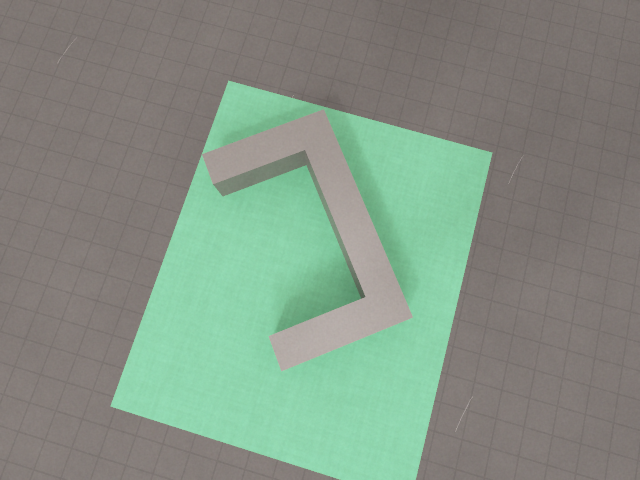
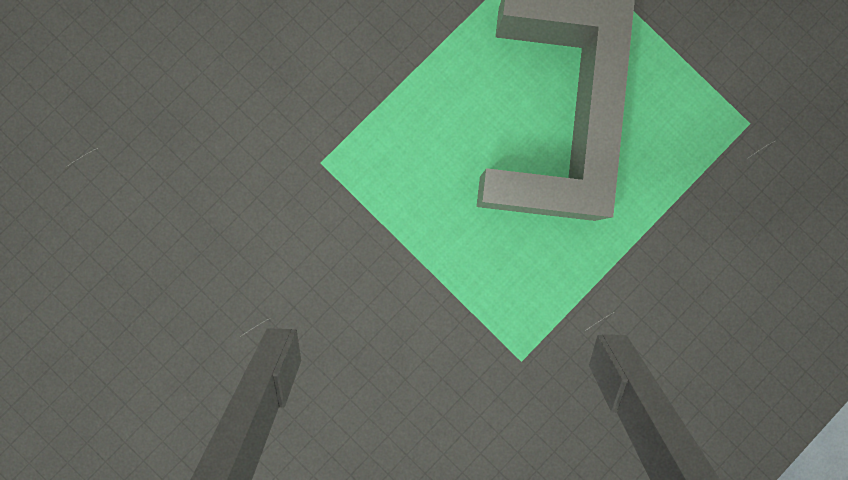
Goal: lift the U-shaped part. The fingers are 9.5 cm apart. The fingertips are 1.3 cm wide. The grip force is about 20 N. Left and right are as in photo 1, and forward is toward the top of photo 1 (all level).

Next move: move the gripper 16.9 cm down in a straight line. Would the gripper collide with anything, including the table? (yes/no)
no
